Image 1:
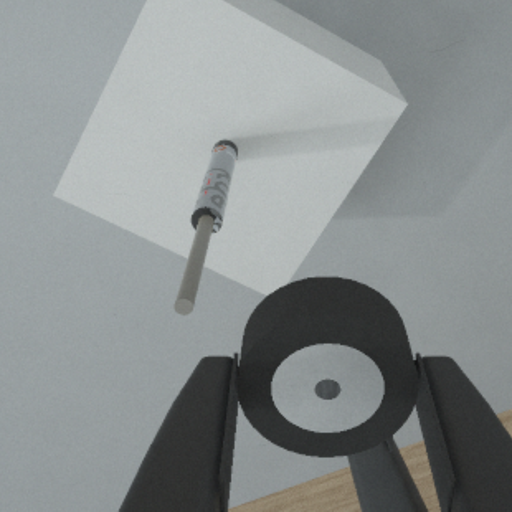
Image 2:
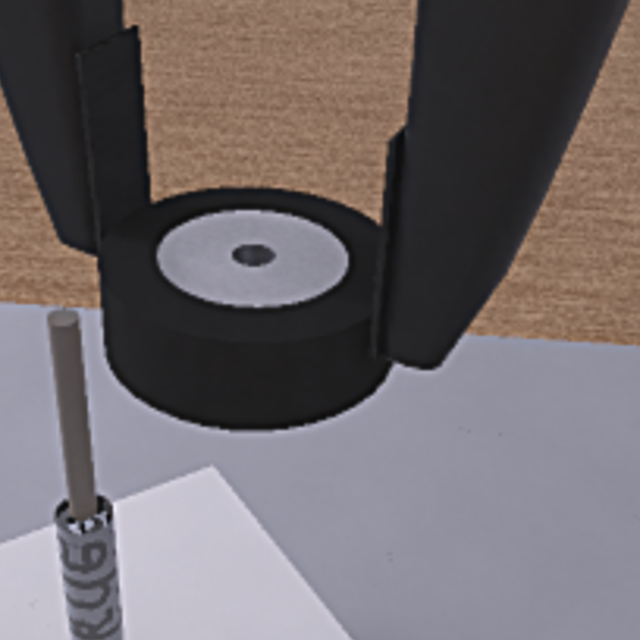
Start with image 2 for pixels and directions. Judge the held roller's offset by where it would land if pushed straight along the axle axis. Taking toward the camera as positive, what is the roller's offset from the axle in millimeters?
24 mm
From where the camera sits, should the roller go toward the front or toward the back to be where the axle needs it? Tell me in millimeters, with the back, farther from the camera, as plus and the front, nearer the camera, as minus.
+24 mm
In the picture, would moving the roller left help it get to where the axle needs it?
Yes
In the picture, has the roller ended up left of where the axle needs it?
No
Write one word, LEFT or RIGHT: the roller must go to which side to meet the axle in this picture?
LEFT
